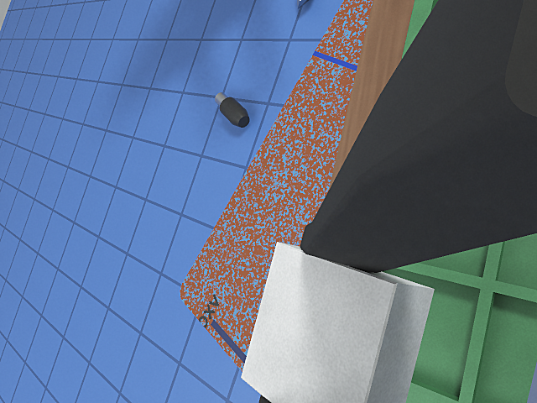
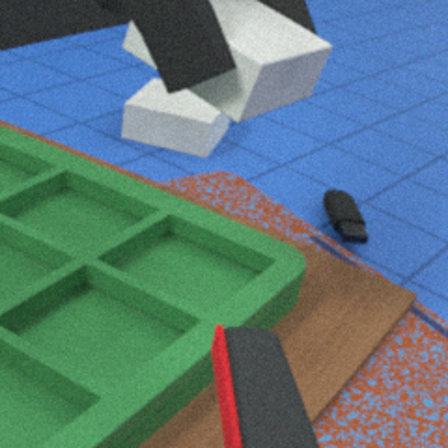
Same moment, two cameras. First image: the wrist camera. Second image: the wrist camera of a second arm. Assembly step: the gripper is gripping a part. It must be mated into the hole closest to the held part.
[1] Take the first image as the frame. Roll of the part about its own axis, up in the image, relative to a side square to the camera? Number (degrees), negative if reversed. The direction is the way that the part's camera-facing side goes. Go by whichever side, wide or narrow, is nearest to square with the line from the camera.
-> -22.3
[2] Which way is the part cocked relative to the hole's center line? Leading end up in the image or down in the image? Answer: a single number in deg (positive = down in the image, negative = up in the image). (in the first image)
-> 4.3
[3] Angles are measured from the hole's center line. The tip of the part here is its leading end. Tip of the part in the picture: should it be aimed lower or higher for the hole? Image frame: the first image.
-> higher
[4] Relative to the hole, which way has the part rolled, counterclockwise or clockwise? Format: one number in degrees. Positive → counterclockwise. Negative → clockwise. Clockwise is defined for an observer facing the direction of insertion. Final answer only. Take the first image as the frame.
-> -3.1
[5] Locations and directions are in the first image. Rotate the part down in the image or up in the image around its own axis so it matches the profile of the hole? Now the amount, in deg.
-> 3.1° up
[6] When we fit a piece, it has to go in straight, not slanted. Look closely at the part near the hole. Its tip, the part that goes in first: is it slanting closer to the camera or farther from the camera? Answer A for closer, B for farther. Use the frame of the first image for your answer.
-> A
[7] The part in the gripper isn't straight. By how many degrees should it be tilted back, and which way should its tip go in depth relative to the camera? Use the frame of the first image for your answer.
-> 12.3°, tip away from the camera
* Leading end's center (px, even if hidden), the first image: [349, 337]
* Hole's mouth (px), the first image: [413, 326]
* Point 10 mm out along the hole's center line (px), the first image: [406, 327]
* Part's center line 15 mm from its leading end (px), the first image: [319, 337]
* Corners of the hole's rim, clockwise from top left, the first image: [375, 263], [480, 288], [458, 401], [354, 359]
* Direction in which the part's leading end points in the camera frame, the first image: [0.73, 0.21, 0.65]
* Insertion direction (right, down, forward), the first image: [0.56, 0.21, 0.80]
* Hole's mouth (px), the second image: [188, 259]
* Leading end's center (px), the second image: [219, 72]
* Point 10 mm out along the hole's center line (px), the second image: [192, 235]
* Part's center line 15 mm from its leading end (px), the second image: [234, 33]
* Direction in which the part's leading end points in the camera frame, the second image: [-0.26, 0.73, 0.64]
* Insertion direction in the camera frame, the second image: [-0.07, 0.83, 0.55]
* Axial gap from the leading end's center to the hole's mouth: 71.8 mm
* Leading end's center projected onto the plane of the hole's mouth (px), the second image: [190, 258]
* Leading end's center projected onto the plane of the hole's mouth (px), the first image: [412, 328]
